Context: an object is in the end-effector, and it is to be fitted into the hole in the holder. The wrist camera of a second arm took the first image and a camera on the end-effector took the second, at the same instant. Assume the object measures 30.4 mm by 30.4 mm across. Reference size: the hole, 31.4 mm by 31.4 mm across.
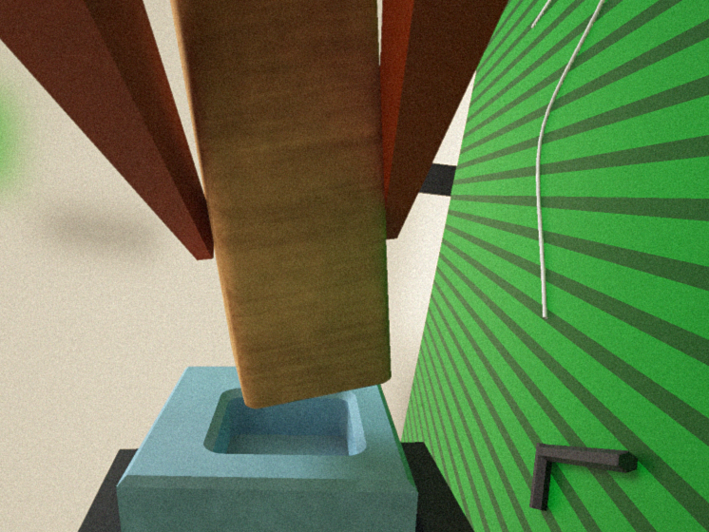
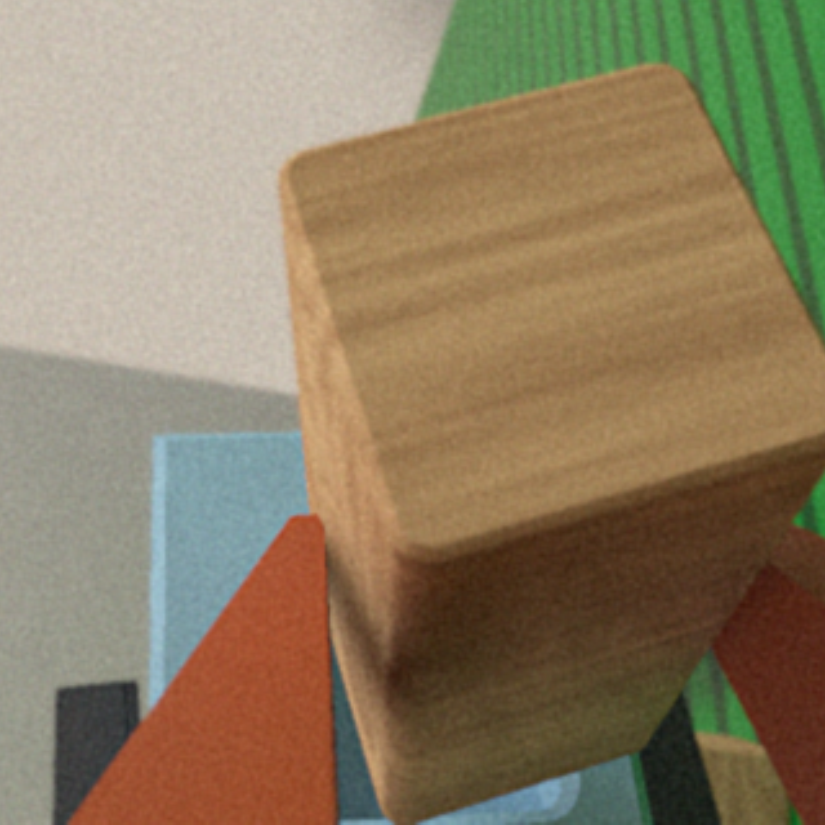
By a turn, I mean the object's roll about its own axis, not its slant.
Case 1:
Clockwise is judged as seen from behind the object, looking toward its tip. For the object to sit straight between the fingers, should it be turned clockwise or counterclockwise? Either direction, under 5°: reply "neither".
Clockwise
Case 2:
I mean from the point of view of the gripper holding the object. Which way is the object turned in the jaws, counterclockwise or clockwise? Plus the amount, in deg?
13° counterclockwise
